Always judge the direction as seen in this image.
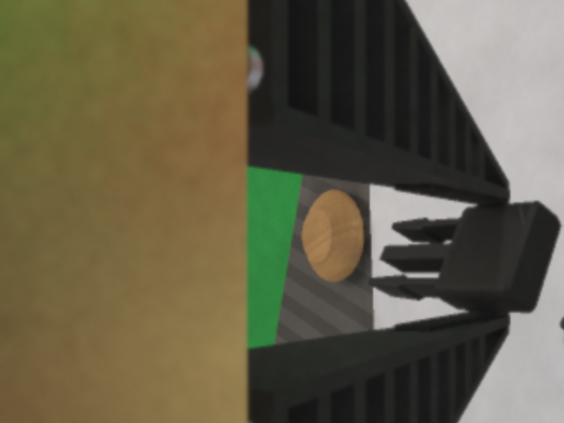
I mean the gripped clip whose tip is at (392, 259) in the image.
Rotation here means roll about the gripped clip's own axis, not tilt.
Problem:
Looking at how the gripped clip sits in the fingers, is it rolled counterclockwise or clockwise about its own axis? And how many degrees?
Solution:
26° clockwise

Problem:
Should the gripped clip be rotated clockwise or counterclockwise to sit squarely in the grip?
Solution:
counterclockwise

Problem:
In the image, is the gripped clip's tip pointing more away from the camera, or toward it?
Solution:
away
